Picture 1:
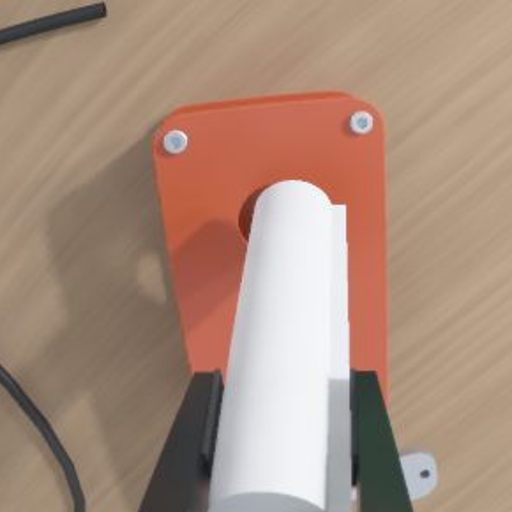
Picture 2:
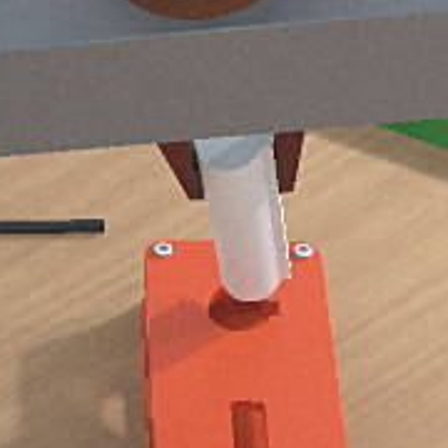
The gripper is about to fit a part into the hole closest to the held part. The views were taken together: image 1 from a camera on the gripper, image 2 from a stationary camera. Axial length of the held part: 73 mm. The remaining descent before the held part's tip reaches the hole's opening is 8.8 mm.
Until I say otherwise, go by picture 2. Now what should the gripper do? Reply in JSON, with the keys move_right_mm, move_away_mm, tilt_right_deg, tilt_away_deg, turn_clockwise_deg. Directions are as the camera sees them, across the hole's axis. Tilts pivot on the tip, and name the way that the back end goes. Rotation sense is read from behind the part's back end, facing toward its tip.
{"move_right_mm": -2.5, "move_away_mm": -4.6, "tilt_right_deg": 8, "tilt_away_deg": 18, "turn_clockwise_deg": -1}
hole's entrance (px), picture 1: [276, 222]
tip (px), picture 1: [293, 213]
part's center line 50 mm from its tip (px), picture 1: [278, 390]
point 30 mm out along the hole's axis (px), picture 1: [291, 267]
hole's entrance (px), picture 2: [238, 307]
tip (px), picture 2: [251, 275]
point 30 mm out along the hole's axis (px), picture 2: [247, 231]
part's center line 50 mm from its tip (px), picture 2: [236, 187]
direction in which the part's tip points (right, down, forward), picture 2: [0.12, 0.44, 0.89]
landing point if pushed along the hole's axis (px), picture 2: [248, 296]
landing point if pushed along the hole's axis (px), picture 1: [289, 203]
